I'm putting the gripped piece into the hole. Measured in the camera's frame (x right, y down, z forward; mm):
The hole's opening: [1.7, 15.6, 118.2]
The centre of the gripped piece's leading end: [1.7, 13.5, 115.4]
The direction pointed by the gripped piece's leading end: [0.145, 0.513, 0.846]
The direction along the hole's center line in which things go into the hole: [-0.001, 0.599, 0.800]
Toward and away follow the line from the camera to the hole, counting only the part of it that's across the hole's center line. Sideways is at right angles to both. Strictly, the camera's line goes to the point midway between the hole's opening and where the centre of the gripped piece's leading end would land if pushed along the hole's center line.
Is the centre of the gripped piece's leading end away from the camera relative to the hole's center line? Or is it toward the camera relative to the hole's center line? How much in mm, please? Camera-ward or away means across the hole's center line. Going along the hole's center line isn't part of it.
0.0 mm
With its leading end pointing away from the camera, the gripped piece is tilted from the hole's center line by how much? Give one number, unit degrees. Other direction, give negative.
6
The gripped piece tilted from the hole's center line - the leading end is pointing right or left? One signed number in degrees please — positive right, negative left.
8
